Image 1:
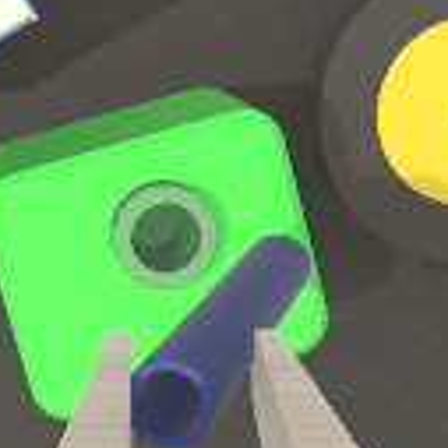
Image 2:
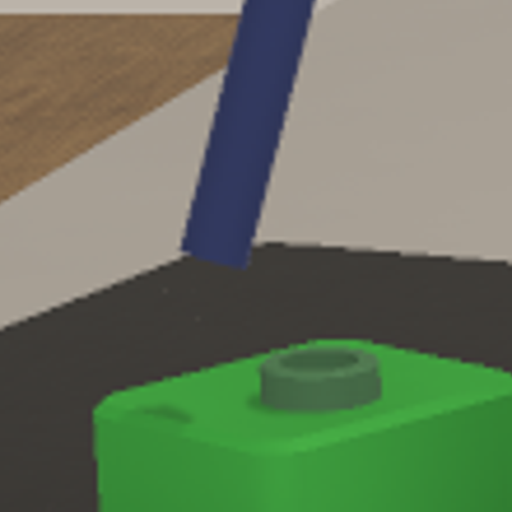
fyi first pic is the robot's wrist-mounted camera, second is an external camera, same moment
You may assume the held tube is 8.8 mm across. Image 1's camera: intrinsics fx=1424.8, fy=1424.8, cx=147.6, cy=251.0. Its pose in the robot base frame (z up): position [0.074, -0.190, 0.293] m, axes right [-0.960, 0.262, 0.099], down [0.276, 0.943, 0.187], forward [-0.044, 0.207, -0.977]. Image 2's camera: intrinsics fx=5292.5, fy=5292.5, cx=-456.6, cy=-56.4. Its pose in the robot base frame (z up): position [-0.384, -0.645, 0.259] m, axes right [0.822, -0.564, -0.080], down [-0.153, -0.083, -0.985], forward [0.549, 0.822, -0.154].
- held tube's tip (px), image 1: (278, 266)
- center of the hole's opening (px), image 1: (166, 238)
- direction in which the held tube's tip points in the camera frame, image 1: [0.25, -0.20, 0.95]
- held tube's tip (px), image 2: (212, 260)
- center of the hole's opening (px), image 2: (319, 360)
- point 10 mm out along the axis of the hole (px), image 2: (314, 284)
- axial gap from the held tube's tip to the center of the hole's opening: 14.9 mm
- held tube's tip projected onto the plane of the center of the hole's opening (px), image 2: (219, 374)
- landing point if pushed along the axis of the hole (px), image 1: (258, 246)
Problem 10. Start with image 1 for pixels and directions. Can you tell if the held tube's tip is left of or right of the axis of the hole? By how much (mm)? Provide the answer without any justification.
right, 13.4 mm
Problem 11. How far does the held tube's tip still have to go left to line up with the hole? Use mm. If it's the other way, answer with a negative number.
13.4
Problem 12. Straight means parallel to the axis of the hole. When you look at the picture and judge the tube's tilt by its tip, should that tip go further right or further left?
The tip should go further left.
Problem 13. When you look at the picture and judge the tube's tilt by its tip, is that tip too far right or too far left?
The tip is too far right.
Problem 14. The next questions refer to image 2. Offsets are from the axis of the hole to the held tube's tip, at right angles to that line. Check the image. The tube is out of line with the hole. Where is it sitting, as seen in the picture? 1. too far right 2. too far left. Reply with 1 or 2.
2
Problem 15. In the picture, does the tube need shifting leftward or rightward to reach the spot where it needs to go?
It needs shifting rightward.
